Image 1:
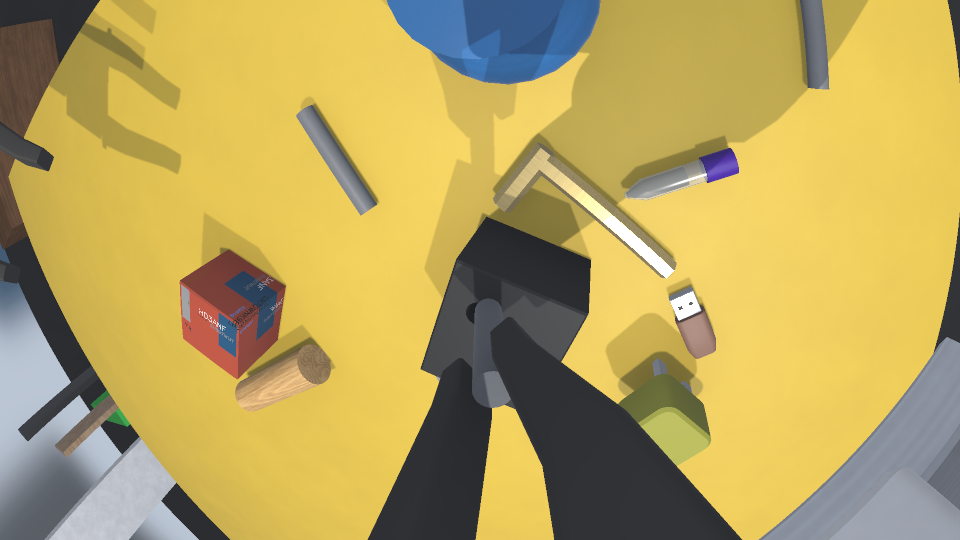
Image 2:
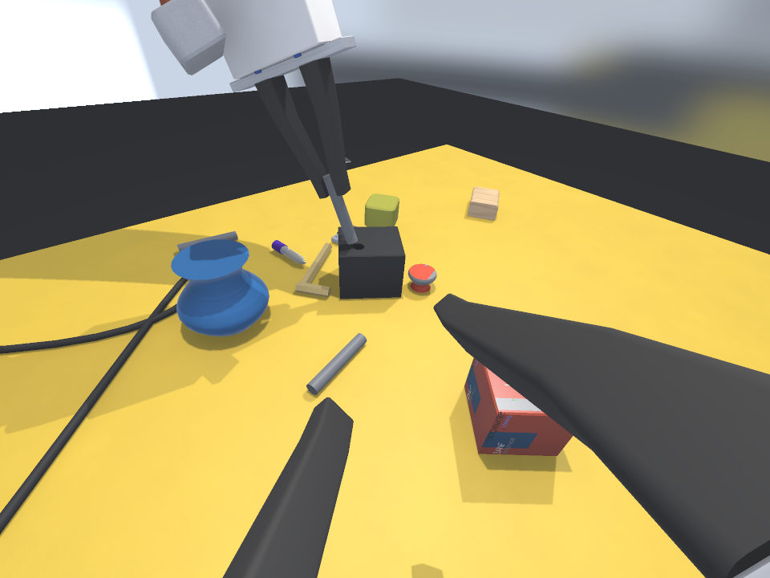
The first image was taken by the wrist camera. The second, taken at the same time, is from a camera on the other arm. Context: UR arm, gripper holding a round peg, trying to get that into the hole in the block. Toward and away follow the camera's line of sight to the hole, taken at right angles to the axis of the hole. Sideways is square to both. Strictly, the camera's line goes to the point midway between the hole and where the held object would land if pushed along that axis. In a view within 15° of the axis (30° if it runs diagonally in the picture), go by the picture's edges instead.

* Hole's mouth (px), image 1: (478, 314)
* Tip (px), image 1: (488, 311)
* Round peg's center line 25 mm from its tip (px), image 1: (489, 336)
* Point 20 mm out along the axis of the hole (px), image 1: (463, 345)
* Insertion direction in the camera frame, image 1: [0.25, -0.43, 0.87]
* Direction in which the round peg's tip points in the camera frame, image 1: [0.00, -0.21, 0.98]
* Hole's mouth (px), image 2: (358, 246)
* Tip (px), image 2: (352, 241)
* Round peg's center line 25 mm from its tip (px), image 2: (343, 215)
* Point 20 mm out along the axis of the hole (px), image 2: (358, 226)
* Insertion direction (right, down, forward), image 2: [-0.05, 0.77, 0.63]
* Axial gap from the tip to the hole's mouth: 3.4 mm
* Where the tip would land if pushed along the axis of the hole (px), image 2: (352, 244)
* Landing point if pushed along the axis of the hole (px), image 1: (490, 306)
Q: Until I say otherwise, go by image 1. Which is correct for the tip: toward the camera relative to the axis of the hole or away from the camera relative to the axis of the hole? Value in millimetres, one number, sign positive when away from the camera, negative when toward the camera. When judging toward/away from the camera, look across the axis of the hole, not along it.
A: -5.2
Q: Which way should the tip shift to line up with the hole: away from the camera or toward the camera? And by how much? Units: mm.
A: 5.2 mm away
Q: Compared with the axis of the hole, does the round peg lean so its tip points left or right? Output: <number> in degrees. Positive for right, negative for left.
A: -7.9
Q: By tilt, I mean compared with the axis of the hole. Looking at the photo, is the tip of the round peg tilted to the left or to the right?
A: To the left.
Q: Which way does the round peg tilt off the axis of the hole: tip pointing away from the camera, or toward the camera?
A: Away
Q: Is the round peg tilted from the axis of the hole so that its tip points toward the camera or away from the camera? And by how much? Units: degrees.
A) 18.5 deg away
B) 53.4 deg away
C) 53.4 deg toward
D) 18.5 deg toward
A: A
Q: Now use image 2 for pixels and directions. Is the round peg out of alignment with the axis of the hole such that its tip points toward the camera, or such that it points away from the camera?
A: Toward
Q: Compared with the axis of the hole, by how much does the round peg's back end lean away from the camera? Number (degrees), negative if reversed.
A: 8.2
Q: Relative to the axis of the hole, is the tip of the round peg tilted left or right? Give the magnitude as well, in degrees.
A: 18.3 deg right
